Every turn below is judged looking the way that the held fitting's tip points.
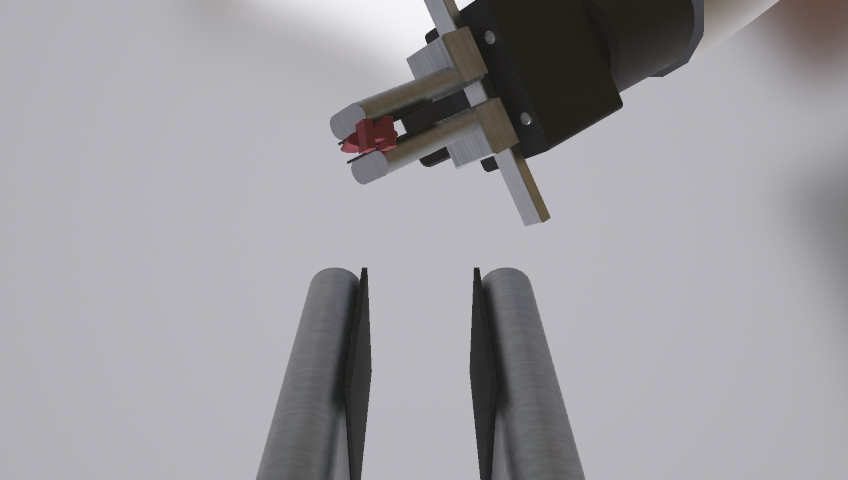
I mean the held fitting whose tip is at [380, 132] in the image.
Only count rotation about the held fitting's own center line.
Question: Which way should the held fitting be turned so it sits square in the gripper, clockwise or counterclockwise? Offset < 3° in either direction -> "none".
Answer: Clockwise

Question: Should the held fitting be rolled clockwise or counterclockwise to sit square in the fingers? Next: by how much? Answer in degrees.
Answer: 18° clockwise

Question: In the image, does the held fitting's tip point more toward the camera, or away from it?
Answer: Toward
